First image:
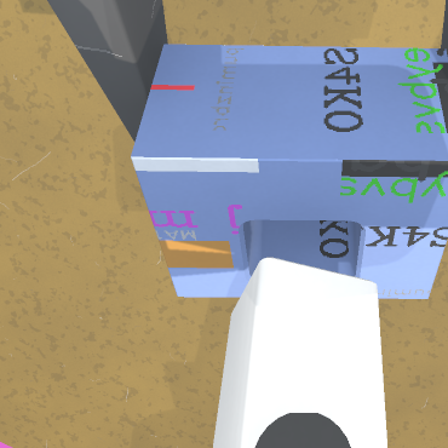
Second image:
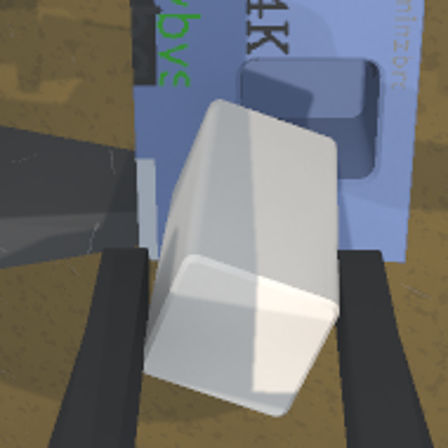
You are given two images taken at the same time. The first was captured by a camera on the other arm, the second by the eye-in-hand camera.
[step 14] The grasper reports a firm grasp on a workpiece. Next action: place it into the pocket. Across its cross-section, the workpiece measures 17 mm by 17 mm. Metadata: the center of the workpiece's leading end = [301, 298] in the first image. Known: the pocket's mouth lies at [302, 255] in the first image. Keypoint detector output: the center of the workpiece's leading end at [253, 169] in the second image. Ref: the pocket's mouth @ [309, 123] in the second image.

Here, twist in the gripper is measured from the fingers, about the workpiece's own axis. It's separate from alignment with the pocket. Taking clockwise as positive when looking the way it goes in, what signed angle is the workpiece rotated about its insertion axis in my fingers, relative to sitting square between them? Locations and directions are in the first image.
20°

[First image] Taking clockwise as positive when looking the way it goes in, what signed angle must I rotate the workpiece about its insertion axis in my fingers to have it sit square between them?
-20°

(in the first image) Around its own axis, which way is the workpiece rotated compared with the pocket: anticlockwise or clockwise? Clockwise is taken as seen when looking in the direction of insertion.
clockwise

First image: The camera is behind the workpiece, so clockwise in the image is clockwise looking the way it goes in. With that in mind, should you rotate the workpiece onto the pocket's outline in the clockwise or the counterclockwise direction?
Rotate it in the counterclockwise direction.

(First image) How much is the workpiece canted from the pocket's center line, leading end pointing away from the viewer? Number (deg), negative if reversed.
3

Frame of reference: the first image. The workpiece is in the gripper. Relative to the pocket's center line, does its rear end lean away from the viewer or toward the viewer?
toward

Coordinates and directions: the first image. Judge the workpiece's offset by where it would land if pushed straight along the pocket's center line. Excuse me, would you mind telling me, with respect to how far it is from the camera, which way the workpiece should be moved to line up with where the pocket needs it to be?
Farther from the camera

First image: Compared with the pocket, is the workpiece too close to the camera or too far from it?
Too close

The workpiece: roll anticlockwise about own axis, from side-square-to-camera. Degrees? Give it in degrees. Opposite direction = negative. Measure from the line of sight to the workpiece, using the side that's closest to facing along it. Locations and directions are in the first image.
-19
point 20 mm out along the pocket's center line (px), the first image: [299, 373]
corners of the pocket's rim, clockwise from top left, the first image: [241, 222], [362, 223], [355, 284], [250, 284]
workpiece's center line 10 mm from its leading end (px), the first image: [299, 364]
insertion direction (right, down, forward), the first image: [0.00, -0.74, 0.67]
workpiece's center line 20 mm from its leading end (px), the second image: [243, 267]
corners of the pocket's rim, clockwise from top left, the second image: [241, 61], [381, 62], [374, 181], [240, 180]
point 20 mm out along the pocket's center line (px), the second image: [317, 206]
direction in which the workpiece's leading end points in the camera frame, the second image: [0.08, -0.43, 0.90]
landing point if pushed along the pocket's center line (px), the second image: [252, 121]
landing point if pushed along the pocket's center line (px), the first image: [303, 229]

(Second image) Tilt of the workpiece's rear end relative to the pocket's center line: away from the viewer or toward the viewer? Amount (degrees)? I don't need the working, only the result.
1 degree away
